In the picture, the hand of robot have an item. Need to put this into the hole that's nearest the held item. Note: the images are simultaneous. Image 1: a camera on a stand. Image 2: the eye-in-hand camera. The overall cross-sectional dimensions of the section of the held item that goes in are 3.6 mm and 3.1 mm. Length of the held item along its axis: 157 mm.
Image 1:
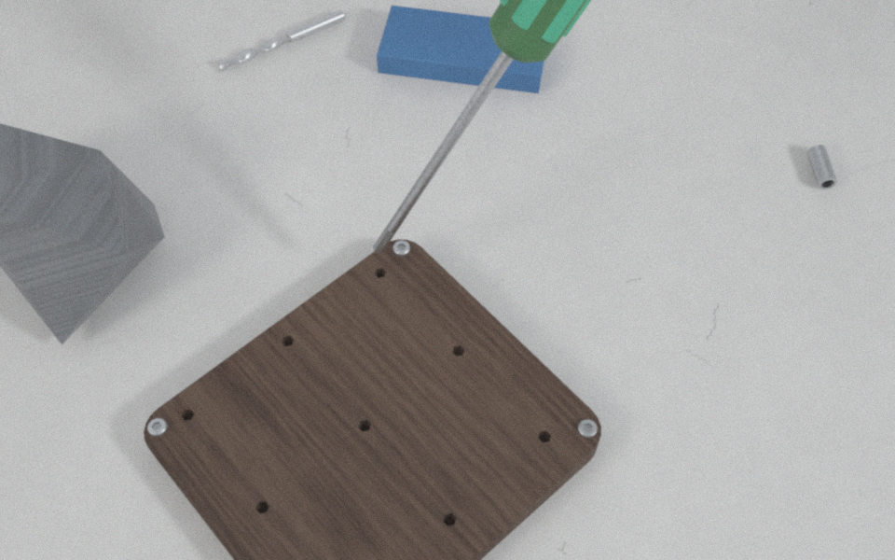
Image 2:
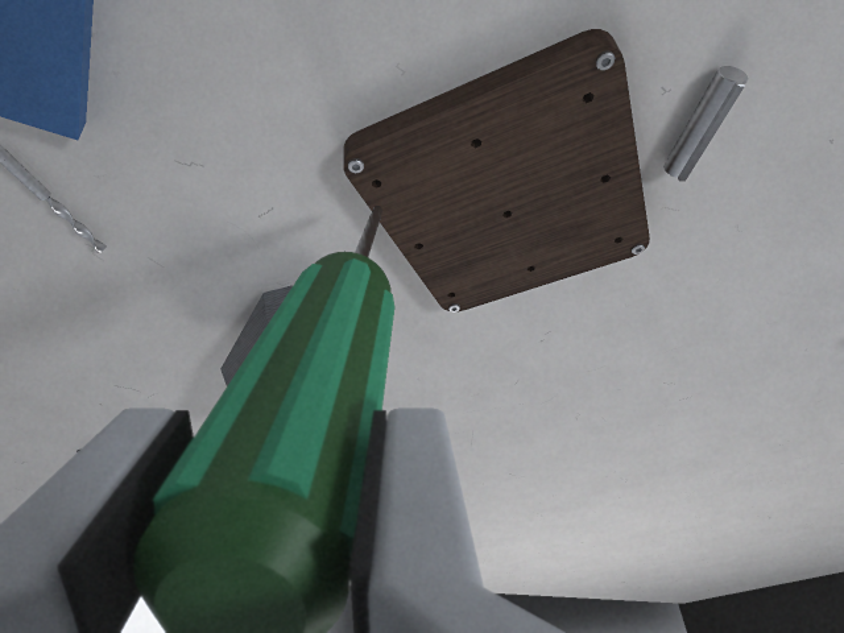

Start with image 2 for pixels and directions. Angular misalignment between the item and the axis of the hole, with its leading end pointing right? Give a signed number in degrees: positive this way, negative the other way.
+5

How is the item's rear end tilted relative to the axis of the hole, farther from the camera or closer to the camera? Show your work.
If it were straight, the item would be seen about 44° from end-on
It's seen about 12° from end-on
Its rear end leans 44 - 12 = 32° closer to the camera, so its leading end points farther from the camera
Answer: closer
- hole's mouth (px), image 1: (380, 272)
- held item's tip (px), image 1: (377, 250)
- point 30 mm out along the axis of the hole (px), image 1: (373, 219)
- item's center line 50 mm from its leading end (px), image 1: (455, 133)
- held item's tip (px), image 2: (377, 210)
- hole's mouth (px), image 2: (376, 183)
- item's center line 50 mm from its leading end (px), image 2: (363, 249)
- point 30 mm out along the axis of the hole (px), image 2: (379, 246)
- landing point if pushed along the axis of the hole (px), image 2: (376, 183)
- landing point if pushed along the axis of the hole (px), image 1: (380, 272)

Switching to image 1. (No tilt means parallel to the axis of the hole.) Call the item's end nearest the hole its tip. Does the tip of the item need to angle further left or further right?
Further right
